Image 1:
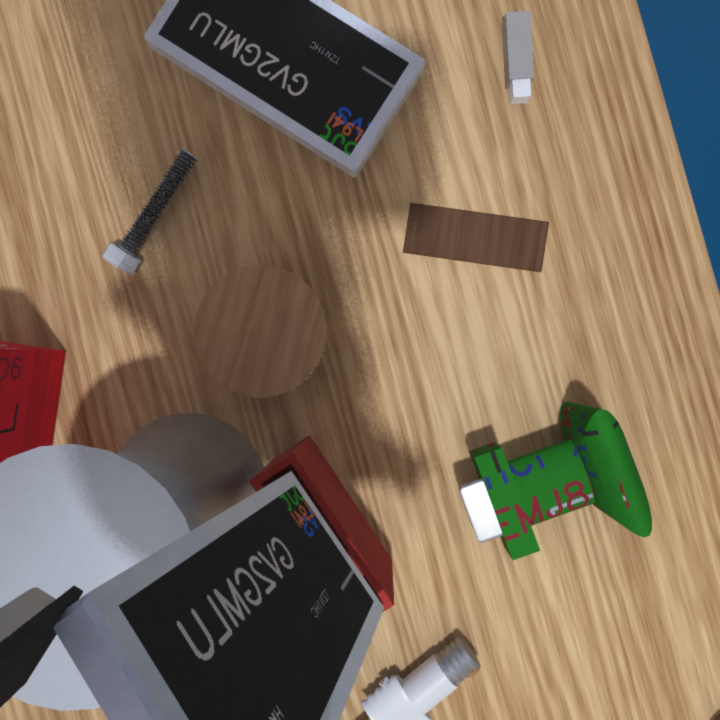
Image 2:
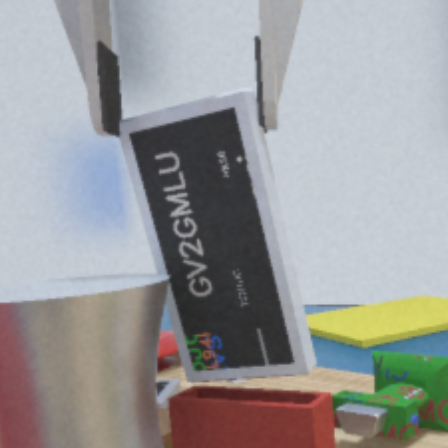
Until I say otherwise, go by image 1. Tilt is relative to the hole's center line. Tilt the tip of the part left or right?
Left
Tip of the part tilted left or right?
Right
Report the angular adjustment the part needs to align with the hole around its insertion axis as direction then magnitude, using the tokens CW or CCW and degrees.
CW 3
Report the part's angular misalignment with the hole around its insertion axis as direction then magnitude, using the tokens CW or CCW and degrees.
CCW 3
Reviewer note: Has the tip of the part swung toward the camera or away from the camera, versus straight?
The tip has swung 3° toward the camera.
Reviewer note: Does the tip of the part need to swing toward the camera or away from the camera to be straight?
The tip needs to swing 3° away from the camera.
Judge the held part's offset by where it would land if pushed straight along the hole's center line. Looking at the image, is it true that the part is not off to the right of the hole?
No
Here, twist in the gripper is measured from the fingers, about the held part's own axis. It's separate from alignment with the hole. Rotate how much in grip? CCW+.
+21°
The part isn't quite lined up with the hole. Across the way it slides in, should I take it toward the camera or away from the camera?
away
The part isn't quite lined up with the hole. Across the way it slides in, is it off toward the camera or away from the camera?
toward
